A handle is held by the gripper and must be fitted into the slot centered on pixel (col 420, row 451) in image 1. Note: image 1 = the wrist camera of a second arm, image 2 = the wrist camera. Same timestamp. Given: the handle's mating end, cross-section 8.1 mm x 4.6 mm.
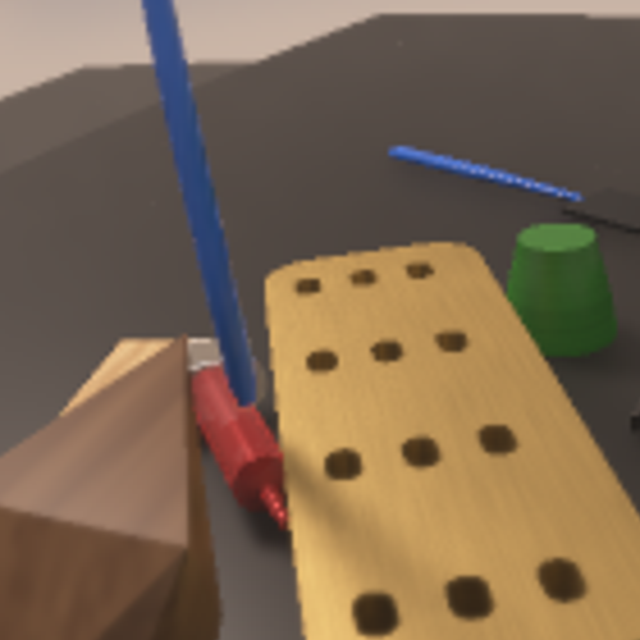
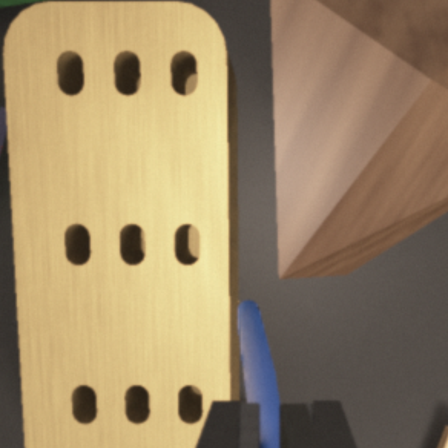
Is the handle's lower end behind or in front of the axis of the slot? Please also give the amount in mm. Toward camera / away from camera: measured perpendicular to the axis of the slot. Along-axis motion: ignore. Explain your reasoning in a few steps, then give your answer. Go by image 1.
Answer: Leading end at [247, 400], slot at [420, 451]
Gap along the axis ≈ 5.7 mm
Pushed straight in, it lands at [253, 429]
Its miss has a component of 46.0 px away from the viewer
Scale that way ≈ 3.19 px/mm
Offset = 46.0 / 3.19 = 14.4 mm
So: Behind, 14.4 mm

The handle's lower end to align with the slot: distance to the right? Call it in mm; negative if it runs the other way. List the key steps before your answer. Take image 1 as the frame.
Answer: Leading end at [247, 400], slot at [420, 451]
Gap along the axis ≈ 5.7 mm
Pushed straight in, it lands at [253, 429]
Its miss has a component of 162.9 px to the left
Scale that way ≈ 6.22 px/mm
Offset = 162.9 / 6.22 = 26.2 mm
So: +26.2

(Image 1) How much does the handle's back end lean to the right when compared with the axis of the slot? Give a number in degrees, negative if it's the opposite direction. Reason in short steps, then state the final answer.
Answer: Leading end at [247, 400]
50 mm back along its center line: [178, 100]
If it were straight, that would be at [198, 101]
The difference has a component of 22.1 px to the left
At about 6.7 px/mm, that's 22.1 / 6.7 = 3.3 mm
Its back end leans asin(3.3 / 50) = 4° that way, so its leading end points to the right
So: -4

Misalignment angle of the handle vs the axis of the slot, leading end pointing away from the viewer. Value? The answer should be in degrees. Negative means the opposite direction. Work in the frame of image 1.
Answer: -5
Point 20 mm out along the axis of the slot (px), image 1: [409, 336]
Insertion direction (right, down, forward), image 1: [0.07, 0.88, 0.47]
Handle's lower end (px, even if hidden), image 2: [247, 315]
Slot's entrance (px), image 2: [132, 244]
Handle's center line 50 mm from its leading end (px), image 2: [258, 371]
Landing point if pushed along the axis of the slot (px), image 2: [248, 312]

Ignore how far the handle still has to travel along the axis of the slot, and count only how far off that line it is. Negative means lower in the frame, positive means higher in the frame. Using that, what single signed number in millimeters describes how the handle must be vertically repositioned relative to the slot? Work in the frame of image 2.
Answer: +15.1 mm

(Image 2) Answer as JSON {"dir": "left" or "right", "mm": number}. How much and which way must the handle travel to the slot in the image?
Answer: {"dir": "left", "mm": 25.8}

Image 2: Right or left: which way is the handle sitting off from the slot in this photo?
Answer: right
